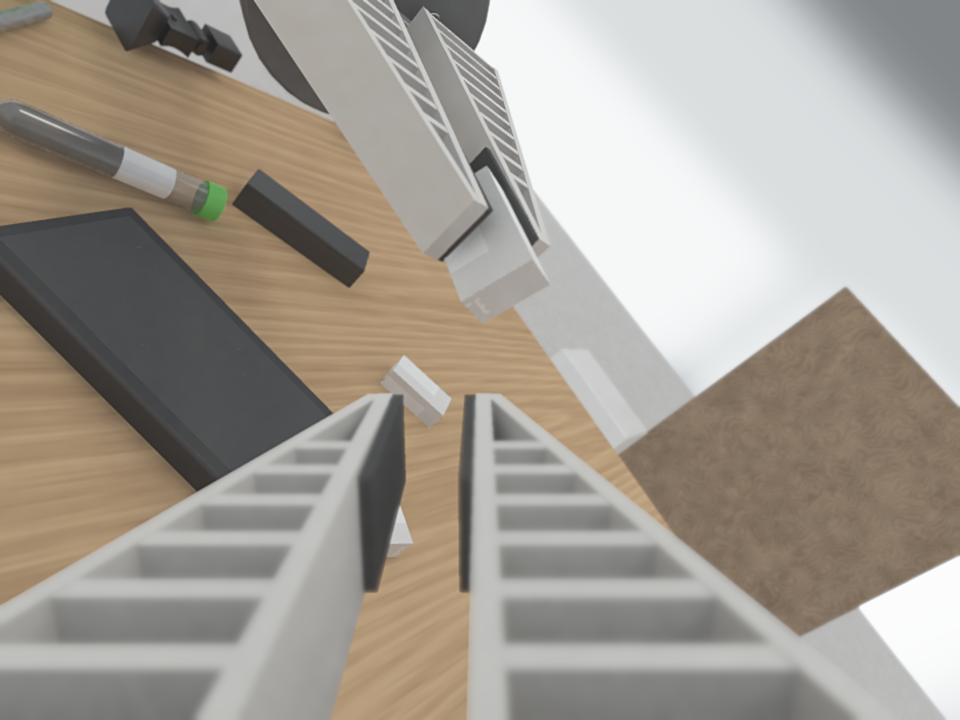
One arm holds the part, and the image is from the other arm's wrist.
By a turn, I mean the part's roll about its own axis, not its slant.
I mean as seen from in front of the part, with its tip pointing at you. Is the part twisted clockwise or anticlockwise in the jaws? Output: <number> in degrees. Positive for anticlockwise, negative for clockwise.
-18
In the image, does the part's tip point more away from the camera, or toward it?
toward
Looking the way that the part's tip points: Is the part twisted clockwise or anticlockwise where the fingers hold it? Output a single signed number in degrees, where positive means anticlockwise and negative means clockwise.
18
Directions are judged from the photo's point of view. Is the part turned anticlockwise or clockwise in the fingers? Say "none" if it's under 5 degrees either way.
clockwise
